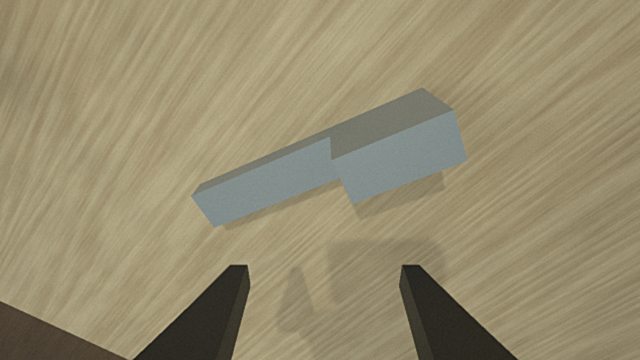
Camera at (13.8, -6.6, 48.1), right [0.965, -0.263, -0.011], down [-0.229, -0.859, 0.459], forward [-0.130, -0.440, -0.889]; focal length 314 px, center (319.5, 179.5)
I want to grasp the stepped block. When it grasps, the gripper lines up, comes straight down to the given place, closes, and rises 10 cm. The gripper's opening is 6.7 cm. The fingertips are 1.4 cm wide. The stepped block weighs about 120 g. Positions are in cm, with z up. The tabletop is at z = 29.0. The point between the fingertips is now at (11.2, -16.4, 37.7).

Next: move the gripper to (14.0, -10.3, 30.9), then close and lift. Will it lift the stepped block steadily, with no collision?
No
